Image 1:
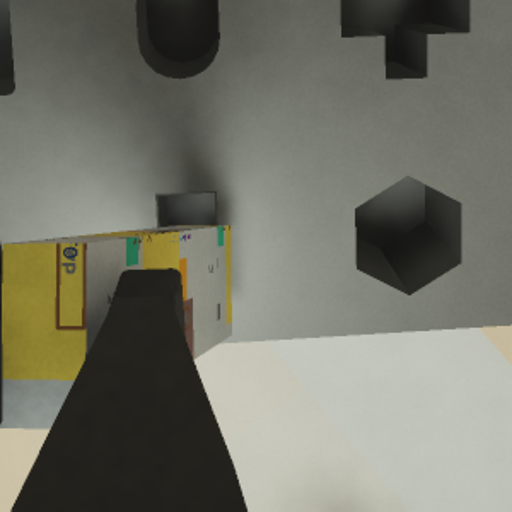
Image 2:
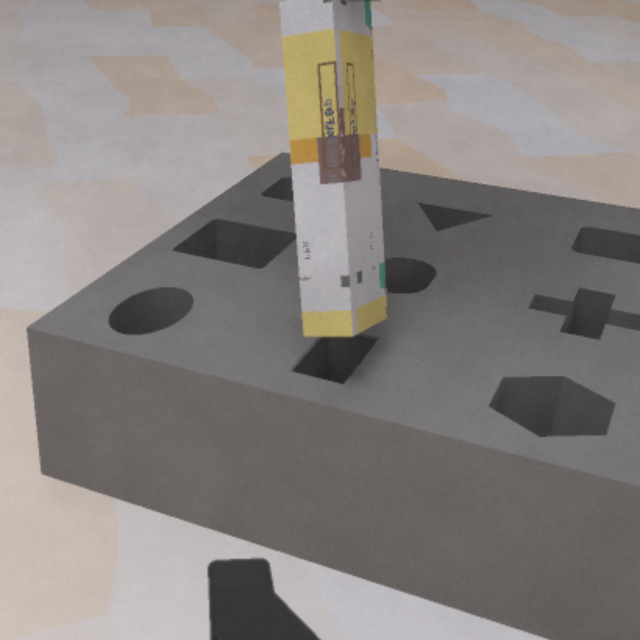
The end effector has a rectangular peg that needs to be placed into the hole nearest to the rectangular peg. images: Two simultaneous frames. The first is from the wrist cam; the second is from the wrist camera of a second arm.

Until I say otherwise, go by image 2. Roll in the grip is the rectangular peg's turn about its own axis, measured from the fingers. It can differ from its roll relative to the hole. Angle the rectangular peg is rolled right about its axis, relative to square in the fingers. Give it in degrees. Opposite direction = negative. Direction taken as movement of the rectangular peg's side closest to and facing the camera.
-1

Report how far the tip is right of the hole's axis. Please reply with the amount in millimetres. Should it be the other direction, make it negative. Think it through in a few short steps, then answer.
Tip at (346, 326), hole at (335, 353)
Gap along the axis ≈ 10.8 mm
Pushed straight in, it lands at (343, 364)
Its miss has a component of 8.8 px right
Scale that way ≈ 3.94 px/mm
Offset = 8.8 / 3.94 = 2.2 mm
Final answer: 2.2

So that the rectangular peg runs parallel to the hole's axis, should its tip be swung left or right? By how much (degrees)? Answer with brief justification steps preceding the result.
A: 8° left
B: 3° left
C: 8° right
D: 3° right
Tip at (346, 326)
50 mm back along its center line: (333, 117)
If it were straight, that would be at (364, 125)
The difference has a component of 32.1 px left
At about 4.41 px/mm, that's 32.1 / 4.41 = 7.3 mm
Its rear end leans asin(7.3 / 50) = 8° that way, so its tip points right
Final answer: A

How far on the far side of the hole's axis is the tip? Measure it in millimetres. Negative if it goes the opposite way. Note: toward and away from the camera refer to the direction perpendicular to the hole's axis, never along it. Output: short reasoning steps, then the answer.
Image 2: tip at (346, 326), hole at (335, 353)
Image 1: tip at (205, 279), hole at (188, 248)
Let g be the gap along the axis, d the offset away from image 2's camera, and s the offset to the right in image 2
s ≈ 2.2 mm
In image 2 it looks 6.8 mm out along the axis: 0.88 g + 0.48 d = 6.8
In image 1 it looks 7.2 mm out along the axis: 0.28 g - 0.88 d - 0.39 s = 7.2
Solving: g = 10.8 mm, d = -5.7 mm
Final answer: -5.7

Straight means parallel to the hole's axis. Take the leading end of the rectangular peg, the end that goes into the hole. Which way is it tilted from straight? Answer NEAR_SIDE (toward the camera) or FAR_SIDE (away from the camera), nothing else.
NEAR_SIDE

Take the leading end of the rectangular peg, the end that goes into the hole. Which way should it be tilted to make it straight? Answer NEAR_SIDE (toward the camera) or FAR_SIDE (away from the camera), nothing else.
FAR_SIDE
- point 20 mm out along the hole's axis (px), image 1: (187, 273)
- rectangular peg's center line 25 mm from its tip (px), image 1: (176, 289)
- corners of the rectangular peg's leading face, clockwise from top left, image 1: (179, 225), (231, 224), (231, 335), (179, 334)
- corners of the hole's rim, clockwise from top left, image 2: (329, 326), (377, 337), (342, 383), (291, 370)
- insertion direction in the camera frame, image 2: [-0.01, 0.85, 0.52]
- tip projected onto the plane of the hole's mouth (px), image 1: (205, 265)
